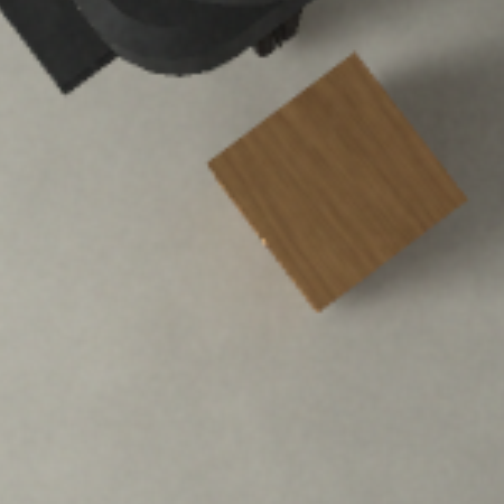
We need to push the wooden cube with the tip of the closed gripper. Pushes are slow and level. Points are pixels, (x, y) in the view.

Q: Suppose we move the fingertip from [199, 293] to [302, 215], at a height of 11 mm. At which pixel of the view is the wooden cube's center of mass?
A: [334, 190]

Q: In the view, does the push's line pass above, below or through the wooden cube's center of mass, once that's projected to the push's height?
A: Through it

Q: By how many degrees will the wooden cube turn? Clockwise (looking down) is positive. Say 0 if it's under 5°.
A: 0
